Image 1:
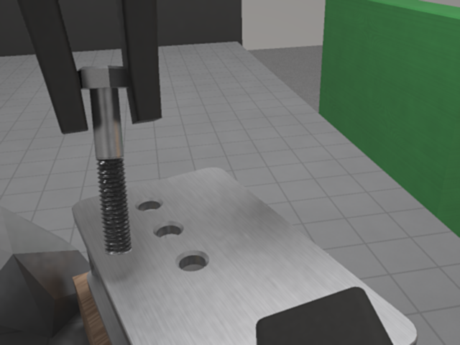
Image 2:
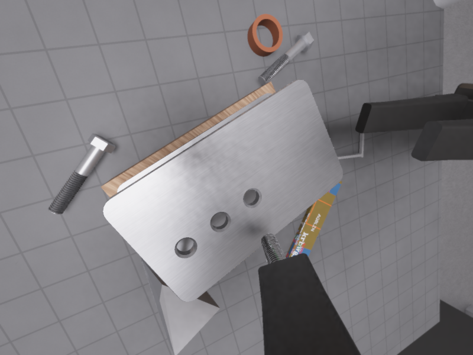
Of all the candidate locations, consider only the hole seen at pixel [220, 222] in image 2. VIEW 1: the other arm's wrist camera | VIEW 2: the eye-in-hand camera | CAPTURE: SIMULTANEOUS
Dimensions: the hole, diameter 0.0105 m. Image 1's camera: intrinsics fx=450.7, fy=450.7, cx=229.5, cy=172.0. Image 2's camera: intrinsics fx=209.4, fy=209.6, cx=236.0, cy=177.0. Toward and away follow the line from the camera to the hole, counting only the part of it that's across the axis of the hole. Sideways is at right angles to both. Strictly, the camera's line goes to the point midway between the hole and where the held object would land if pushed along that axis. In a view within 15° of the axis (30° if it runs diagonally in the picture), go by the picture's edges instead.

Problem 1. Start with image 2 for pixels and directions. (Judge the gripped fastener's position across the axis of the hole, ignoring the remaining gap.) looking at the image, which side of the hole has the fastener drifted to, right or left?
right
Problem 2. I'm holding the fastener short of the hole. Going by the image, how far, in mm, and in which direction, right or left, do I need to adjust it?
13.4 mm, left
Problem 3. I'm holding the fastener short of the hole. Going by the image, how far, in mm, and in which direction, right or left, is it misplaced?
13.4 mm, right
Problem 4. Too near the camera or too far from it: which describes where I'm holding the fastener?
Too far from it.
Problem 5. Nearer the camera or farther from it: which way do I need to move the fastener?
Nearer the camera.
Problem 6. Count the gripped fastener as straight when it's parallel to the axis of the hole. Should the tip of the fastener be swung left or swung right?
It should be swung left.
